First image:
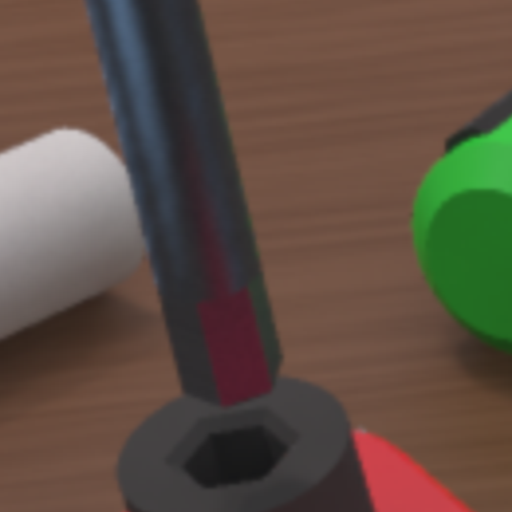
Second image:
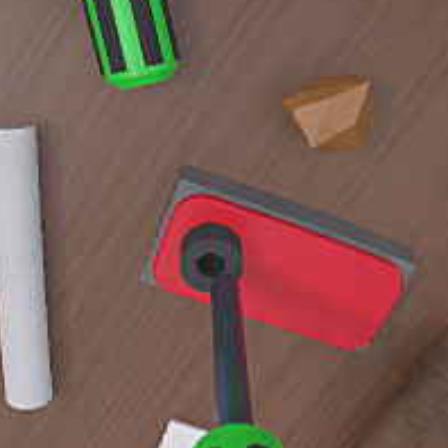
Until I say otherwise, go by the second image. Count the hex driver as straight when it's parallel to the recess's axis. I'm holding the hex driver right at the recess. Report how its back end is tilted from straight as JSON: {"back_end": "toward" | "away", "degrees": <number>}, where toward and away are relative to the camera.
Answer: {"back_end": "toward", "degrees": 2}

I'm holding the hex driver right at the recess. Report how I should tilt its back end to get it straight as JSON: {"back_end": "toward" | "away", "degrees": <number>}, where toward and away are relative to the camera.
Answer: {"back_end": "away", "degrees": 2}

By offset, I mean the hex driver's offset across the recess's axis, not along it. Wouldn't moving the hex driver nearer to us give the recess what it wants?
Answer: Yes

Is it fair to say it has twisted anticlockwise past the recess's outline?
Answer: Yes

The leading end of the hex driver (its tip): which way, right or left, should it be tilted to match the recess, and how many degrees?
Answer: Right, 2°

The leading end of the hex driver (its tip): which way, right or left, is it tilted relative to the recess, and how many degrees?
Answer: Left, 2°

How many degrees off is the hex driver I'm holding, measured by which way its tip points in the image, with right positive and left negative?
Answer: -2°

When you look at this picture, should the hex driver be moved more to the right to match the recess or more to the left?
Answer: left
